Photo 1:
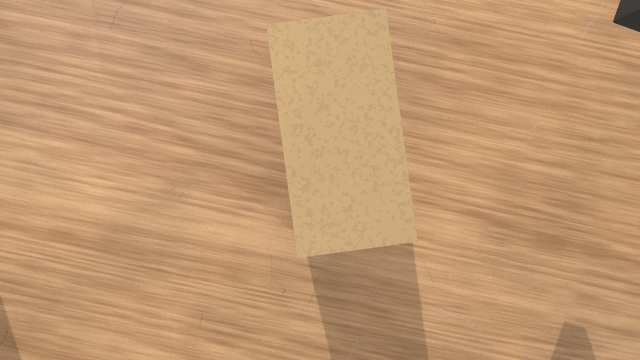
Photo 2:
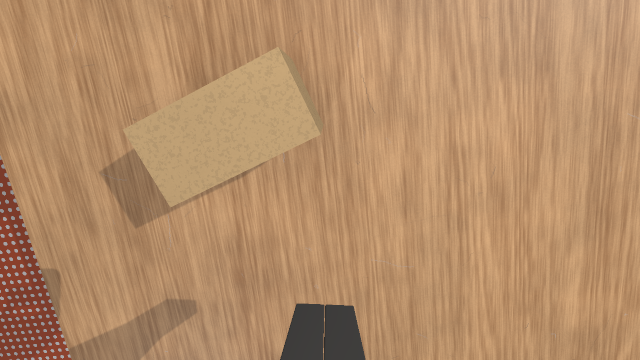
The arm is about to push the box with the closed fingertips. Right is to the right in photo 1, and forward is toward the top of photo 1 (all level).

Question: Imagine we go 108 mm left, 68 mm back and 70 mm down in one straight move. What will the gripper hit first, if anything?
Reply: The box
